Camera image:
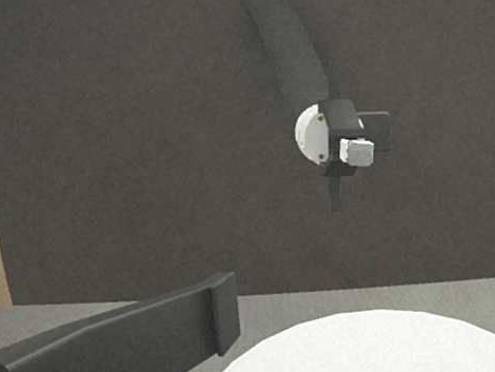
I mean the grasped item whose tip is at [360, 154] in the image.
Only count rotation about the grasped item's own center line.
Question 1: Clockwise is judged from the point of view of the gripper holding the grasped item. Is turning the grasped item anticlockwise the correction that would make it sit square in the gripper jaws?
no
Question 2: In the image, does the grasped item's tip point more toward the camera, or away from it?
toward
